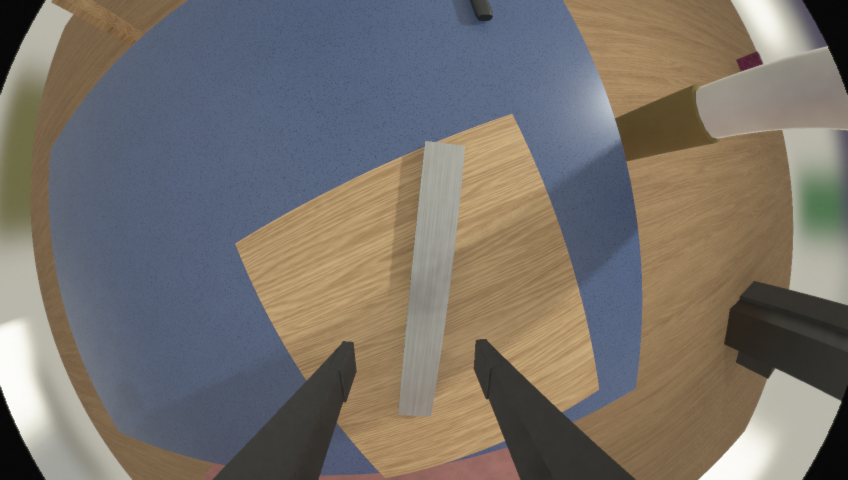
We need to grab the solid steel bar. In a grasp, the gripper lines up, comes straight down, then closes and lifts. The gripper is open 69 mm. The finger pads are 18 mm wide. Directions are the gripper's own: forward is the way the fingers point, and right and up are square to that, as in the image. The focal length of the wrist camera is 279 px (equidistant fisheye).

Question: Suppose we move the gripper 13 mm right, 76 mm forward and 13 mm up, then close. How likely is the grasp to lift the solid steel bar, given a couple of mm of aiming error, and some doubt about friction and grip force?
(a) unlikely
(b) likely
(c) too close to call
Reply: c
